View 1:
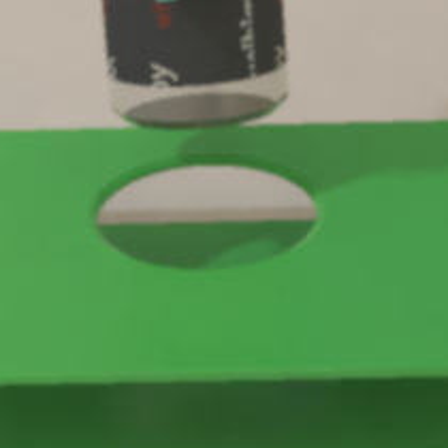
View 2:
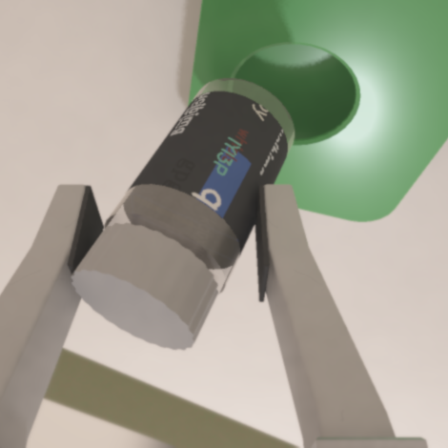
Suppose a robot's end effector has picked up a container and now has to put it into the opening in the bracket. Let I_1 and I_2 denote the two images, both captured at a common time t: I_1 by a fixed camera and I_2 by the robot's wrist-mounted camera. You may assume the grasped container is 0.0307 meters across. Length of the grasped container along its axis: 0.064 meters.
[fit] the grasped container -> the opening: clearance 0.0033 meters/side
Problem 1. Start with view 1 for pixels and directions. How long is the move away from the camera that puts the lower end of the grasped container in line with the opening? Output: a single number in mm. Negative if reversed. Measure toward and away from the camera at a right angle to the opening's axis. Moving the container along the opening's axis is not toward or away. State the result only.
-12.7
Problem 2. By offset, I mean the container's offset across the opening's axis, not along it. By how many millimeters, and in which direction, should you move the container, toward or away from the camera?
12.7 mm toward the camera
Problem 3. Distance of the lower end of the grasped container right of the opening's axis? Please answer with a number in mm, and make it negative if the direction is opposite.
-0.4
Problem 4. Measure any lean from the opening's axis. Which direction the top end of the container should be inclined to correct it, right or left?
It should be inclined to the right.
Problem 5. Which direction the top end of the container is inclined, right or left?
It is inclined to the left.
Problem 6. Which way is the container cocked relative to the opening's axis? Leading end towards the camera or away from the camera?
towards
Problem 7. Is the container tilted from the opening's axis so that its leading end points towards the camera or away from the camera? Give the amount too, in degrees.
towards, 14°
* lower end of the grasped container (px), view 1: (200, 110)
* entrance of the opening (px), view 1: (206, 209)
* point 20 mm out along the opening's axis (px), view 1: (202, 103)
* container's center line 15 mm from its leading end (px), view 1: (194, 25)
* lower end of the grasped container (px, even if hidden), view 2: (245, 118)
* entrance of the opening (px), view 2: (292, 98)
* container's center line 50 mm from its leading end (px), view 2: (163, 257)
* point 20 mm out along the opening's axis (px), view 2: (286, 145)
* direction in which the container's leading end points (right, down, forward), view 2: [0.40, -0.70, 0.60]
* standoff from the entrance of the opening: 12.3 mm
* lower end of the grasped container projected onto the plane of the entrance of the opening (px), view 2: (251, 91)
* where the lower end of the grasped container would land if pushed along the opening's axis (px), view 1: (203, 173)
